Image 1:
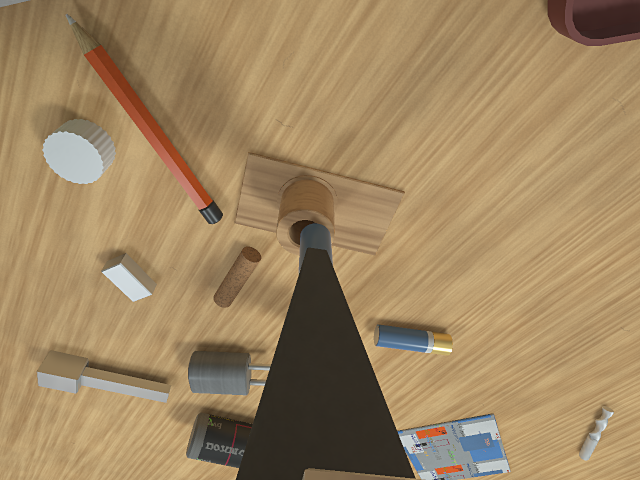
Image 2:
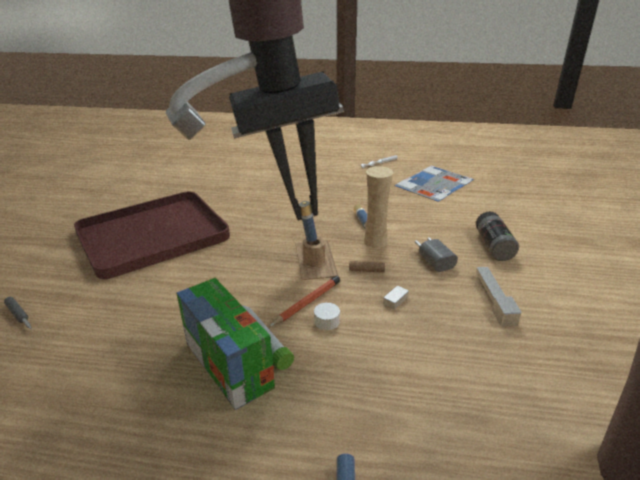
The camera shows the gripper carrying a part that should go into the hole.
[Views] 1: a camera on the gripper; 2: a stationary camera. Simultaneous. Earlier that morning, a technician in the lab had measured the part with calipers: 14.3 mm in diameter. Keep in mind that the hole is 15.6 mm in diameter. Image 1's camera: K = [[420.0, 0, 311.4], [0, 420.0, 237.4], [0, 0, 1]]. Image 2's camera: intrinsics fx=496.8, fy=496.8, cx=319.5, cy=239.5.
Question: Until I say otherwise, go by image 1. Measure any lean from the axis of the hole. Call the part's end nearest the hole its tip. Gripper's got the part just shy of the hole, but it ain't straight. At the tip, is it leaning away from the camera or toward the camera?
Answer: Away
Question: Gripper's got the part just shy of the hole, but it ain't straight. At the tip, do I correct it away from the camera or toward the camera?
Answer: Toward
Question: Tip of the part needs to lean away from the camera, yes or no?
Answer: No
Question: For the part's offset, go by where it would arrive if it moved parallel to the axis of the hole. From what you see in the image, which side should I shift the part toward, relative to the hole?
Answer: The left
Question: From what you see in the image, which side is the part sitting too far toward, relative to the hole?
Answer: The right
